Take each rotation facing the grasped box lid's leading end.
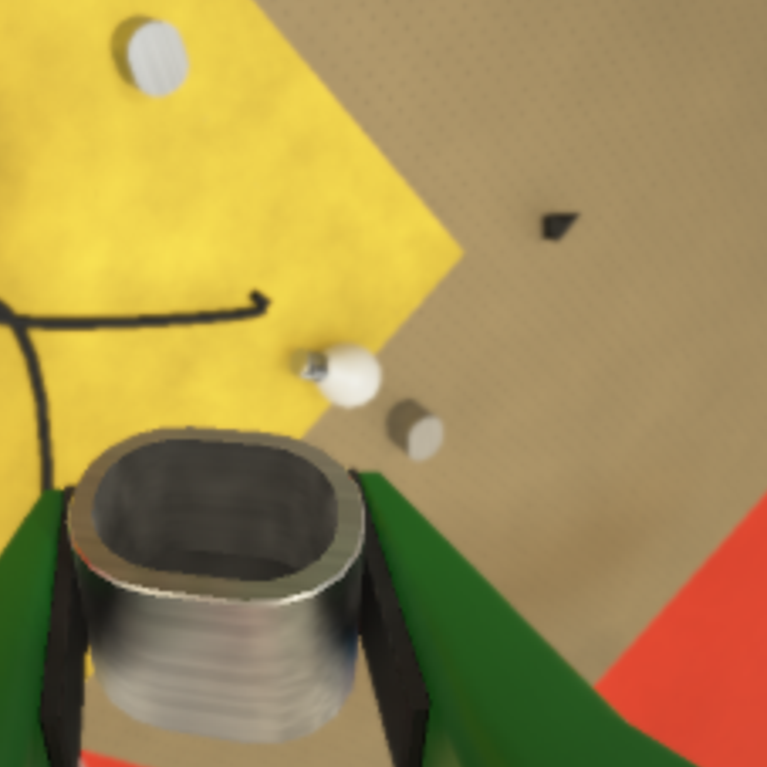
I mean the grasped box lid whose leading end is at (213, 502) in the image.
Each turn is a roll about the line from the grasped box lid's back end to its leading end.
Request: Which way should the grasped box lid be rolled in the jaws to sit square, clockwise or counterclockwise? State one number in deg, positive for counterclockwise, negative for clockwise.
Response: 12
